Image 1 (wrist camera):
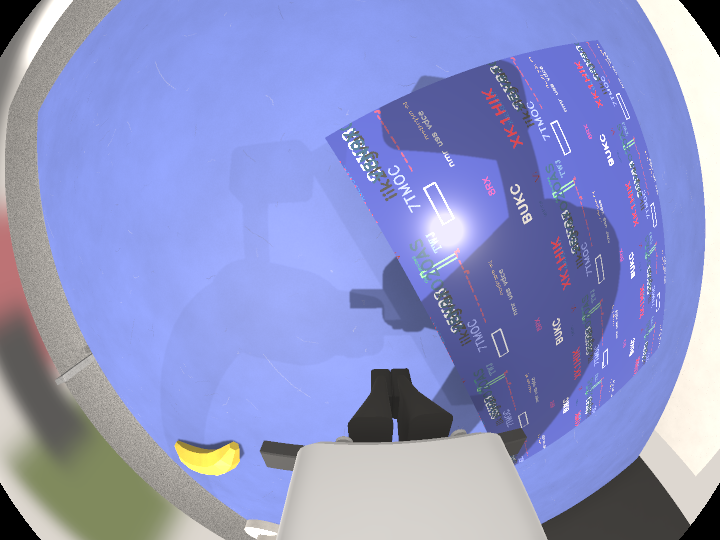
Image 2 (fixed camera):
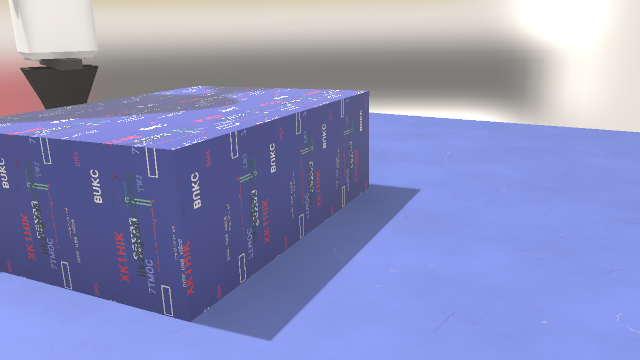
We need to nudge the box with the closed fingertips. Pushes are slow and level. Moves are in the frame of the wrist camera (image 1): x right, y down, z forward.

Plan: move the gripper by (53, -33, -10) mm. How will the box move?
It slides along with almost no turn.

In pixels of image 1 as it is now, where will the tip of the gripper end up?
(506, 312)

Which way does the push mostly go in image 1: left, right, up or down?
right

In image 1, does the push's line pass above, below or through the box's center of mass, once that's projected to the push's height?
Through it
